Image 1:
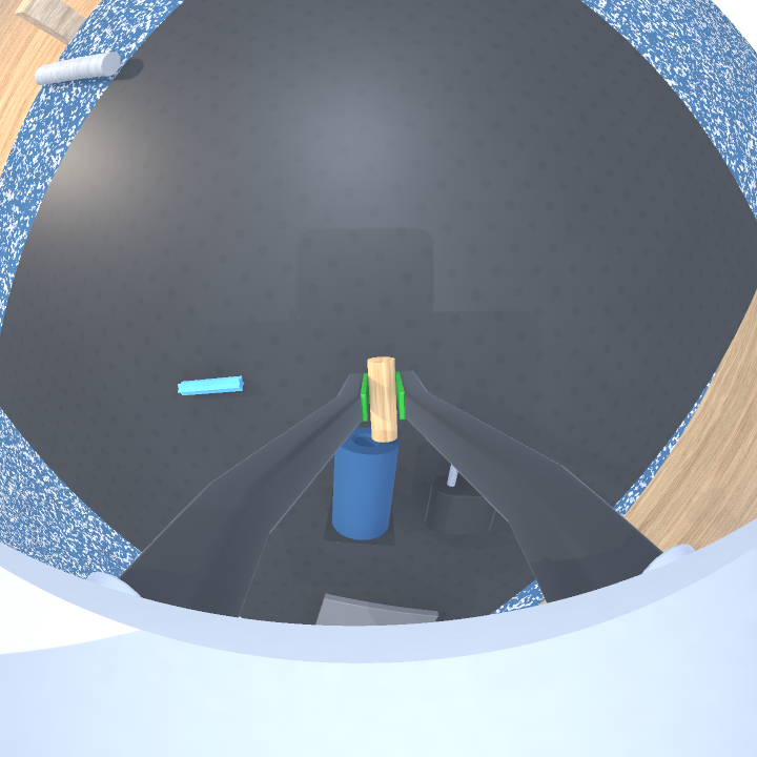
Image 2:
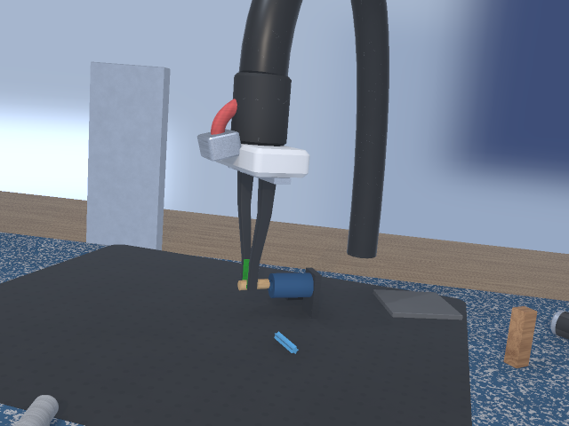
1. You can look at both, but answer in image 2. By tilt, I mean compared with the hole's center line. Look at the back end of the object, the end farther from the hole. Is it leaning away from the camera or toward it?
Toward it
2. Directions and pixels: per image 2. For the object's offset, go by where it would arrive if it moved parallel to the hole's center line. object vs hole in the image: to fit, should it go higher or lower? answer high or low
low
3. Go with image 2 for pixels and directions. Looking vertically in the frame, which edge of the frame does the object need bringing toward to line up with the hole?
The bottom edge
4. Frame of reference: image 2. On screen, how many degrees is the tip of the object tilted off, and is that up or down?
3°, up
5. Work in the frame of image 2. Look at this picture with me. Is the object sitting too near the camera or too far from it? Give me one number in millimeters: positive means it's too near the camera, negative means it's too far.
-6.8 mm
